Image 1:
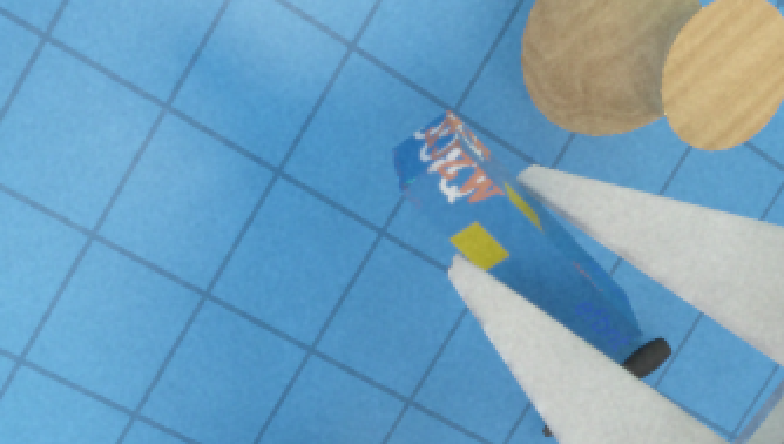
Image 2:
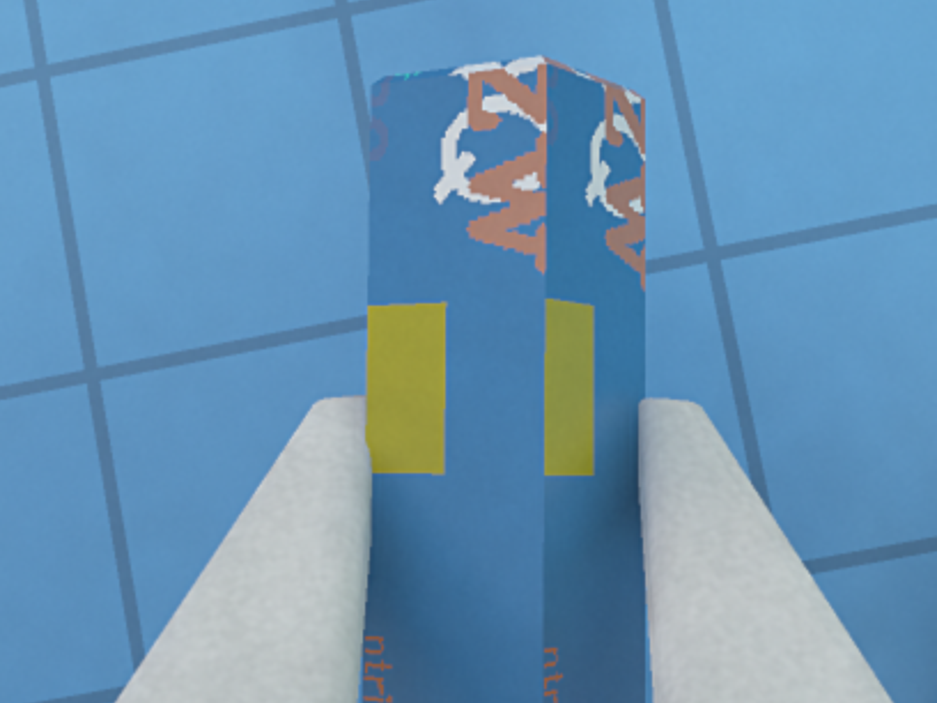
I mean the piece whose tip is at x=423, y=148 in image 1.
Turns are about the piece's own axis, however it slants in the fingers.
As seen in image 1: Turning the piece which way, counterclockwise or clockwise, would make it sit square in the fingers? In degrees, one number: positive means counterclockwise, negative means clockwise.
+32
